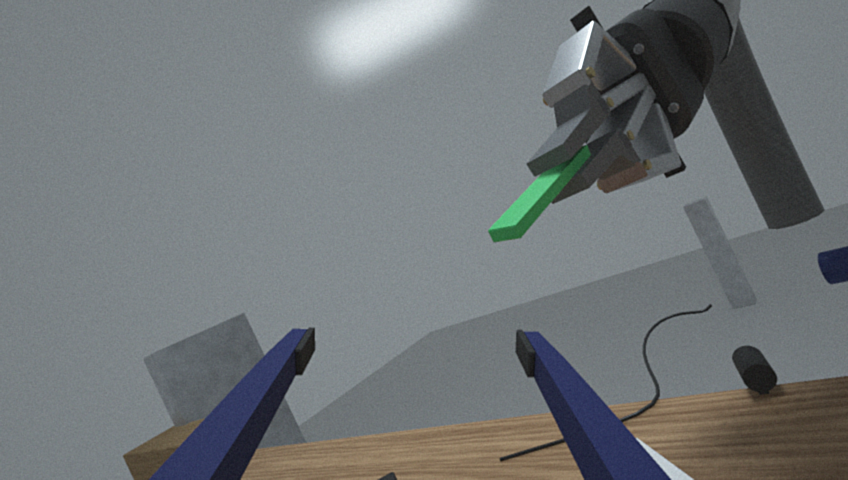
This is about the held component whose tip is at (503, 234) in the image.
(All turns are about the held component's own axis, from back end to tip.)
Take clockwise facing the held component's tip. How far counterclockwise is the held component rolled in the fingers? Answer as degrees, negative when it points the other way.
-11.4
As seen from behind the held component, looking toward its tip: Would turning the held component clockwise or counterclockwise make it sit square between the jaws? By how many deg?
11.4° clockwise
